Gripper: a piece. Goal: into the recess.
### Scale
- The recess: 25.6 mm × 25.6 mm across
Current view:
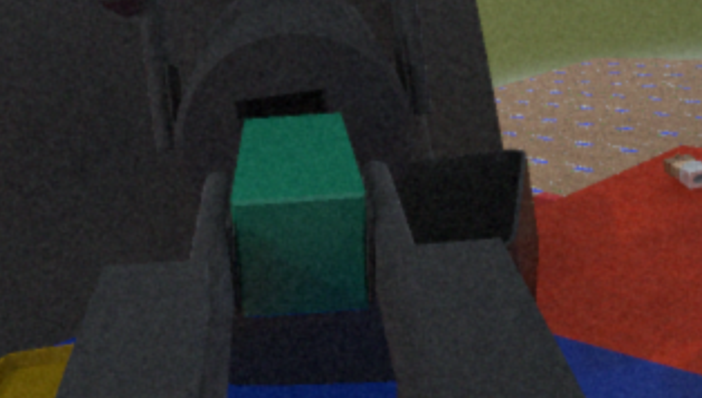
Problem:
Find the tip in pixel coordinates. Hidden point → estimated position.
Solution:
(295, 160)

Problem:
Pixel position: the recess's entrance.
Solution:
(286, 137)

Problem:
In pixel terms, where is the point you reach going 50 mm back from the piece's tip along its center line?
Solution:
(300, 238)

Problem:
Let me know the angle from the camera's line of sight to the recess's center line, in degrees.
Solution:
20°

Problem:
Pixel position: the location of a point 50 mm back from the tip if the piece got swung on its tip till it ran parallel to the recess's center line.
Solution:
(301, 254)

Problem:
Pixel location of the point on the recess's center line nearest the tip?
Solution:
(286, 161)

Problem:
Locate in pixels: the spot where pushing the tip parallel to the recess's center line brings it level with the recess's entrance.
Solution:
(294, 136)

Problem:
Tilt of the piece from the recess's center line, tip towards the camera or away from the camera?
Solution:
away

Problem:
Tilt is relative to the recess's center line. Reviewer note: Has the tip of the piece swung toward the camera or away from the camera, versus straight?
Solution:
The tip has swung 4° away from the camera.

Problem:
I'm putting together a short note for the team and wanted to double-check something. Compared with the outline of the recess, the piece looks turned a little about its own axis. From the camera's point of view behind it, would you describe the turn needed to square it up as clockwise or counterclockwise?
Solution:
Counterclockwise

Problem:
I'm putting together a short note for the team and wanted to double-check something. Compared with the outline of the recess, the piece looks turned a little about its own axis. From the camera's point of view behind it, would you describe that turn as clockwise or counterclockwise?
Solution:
Clockwise

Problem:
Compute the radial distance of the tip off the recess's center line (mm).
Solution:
2.3 mm
